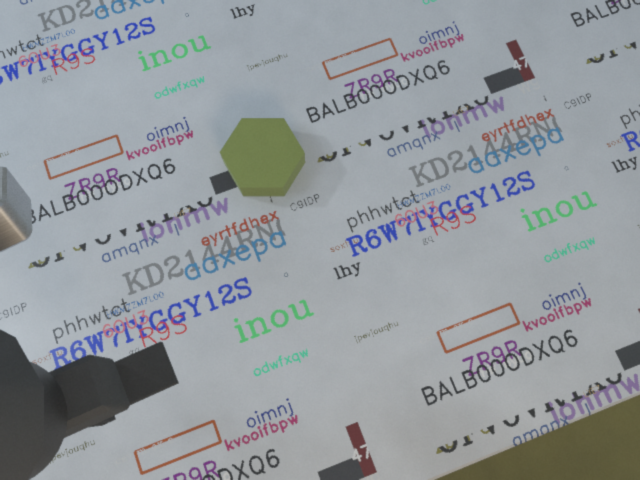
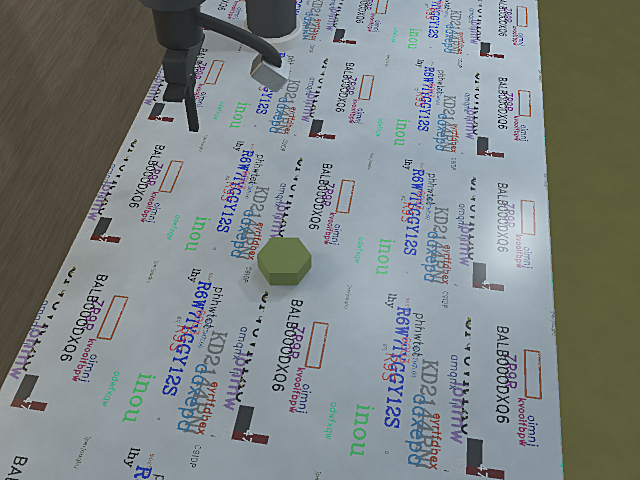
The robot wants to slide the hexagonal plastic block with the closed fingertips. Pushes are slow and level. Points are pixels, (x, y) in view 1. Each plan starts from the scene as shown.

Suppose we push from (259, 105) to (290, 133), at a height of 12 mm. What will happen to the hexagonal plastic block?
It slides, and turns clockwise by about 25° (seen from above).

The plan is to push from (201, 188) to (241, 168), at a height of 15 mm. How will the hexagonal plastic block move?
It slides along with almost no turn.

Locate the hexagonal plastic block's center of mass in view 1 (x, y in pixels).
(263, 157)

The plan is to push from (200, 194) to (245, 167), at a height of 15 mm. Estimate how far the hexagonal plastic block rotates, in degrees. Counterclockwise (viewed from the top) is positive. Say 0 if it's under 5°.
0

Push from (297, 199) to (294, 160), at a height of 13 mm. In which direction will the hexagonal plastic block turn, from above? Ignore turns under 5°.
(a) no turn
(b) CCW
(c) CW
b

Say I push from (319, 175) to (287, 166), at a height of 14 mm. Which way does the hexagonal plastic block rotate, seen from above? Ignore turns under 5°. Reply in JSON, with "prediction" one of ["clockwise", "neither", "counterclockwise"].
{"prediction": "neither"}
